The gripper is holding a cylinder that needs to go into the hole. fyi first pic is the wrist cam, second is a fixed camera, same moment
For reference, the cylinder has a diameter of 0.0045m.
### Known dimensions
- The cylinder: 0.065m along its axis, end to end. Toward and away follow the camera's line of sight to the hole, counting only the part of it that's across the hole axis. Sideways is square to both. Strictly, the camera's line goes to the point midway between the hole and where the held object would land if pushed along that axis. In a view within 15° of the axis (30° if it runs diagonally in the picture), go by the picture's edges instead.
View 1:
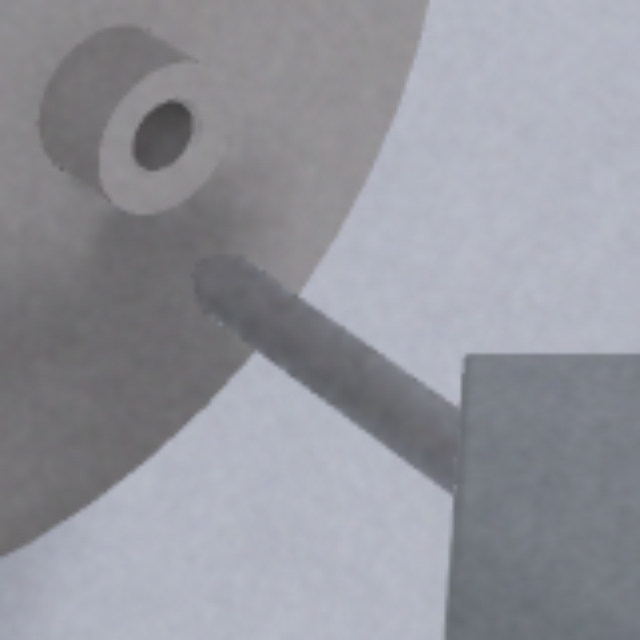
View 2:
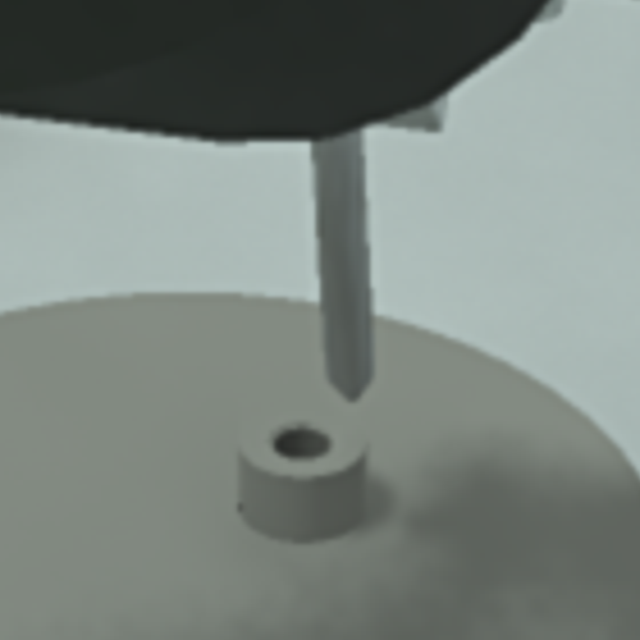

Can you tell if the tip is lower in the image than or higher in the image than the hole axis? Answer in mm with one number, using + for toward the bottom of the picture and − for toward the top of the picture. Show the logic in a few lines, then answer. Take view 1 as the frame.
Tip at (201, 268), hole at (167, 138)
Gap along the axis ≈ 7.8 mm
Pushed straight in, it lands at (133, 222)
Its miss has a component of 88.2 px toward the bottom of the picture
Scale that way ≈ 14.32 px/mm
Offset = 88.2 / 14.32 = 6.2 mm
=> 6.2
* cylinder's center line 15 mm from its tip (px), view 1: (333, 363)
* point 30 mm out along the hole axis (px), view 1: (455, 321)
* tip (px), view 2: (351, 397)
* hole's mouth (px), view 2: (302, 440)
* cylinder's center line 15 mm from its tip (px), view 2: (343, 258)
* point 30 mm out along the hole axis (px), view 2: (300, 156)
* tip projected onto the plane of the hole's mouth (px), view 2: (351, 470)
